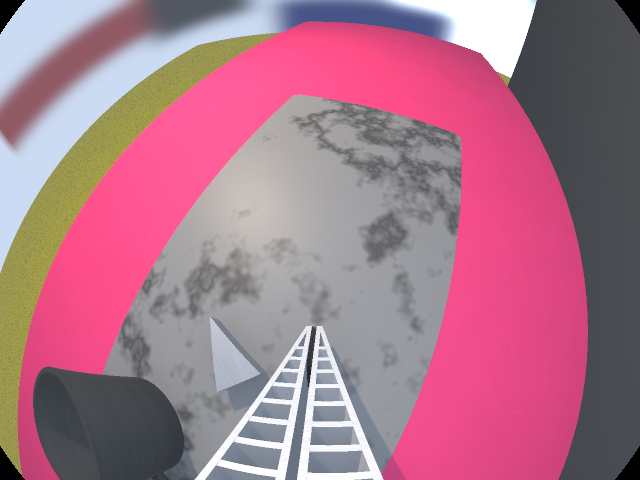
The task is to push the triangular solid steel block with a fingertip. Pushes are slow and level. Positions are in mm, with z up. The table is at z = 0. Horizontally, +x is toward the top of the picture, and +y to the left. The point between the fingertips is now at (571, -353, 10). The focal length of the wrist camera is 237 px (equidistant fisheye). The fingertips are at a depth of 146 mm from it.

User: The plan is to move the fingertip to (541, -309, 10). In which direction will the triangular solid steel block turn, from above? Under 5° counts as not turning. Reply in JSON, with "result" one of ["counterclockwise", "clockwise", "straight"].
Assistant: {"result": "clockwise"}

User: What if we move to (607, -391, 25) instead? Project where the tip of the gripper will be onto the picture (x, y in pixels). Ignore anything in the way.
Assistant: (373, 276)

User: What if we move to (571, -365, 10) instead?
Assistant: (333, 336)

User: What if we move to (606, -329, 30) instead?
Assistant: (274, 276)
